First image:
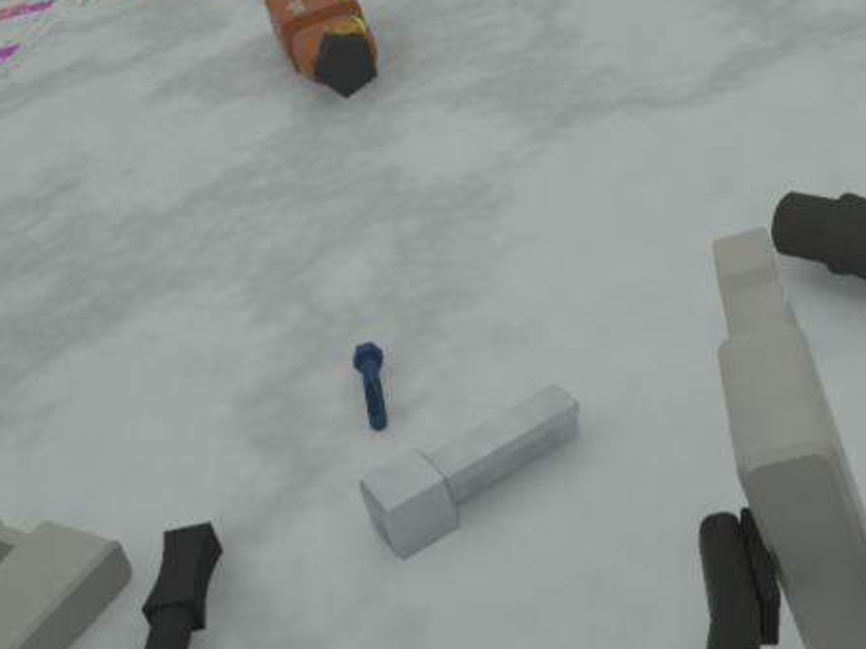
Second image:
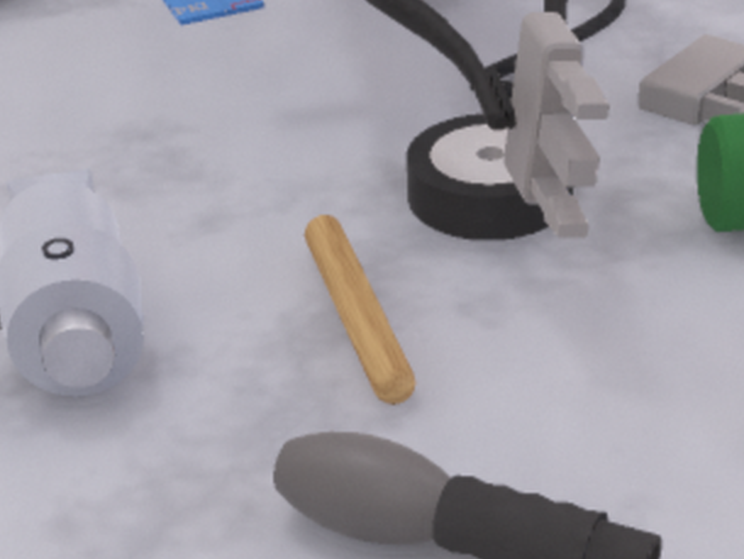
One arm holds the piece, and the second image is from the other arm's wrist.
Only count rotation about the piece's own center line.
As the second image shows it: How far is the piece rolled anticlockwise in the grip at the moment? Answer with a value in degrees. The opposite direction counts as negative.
-20

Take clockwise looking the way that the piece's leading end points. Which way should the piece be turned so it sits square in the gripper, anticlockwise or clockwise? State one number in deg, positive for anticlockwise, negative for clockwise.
-20

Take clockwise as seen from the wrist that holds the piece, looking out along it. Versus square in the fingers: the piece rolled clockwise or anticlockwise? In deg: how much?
20° anticlockwise

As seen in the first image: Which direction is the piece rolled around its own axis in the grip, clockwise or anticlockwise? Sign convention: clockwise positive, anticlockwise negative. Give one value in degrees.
-20

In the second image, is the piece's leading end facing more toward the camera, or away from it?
Toward
